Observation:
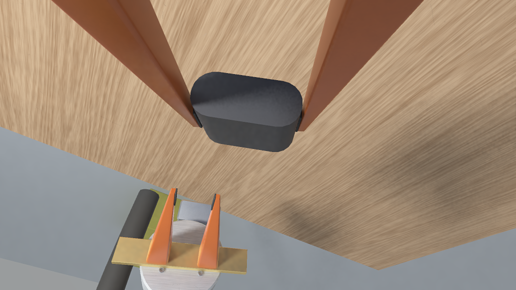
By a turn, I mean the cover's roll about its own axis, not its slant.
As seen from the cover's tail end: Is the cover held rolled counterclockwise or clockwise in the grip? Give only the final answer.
clockwise
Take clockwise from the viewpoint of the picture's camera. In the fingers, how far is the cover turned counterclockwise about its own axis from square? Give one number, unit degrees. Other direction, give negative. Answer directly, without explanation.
-7
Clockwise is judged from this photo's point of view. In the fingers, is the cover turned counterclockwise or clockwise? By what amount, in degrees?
7 degrees clockwise
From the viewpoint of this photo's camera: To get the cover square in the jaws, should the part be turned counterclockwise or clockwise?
counterclockwise
